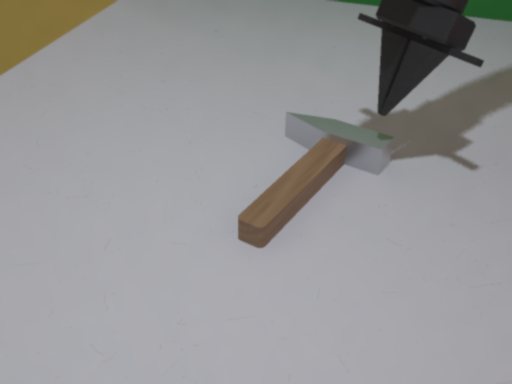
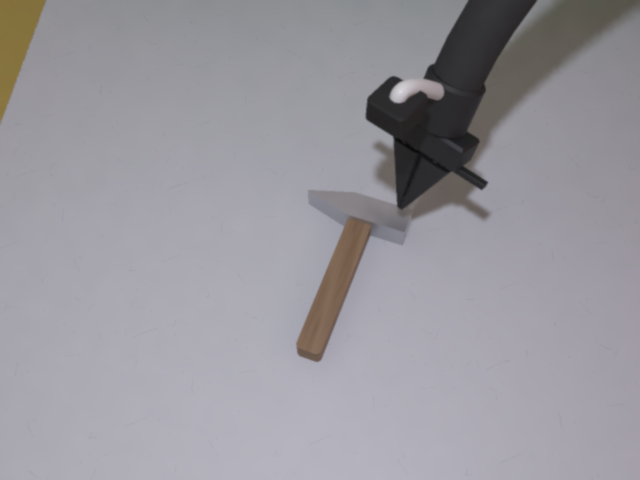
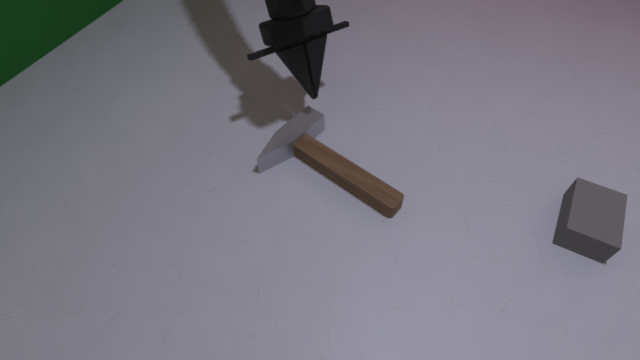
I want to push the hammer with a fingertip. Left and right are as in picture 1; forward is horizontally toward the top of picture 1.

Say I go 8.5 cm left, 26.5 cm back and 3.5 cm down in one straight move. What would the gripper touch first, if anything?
Nothing
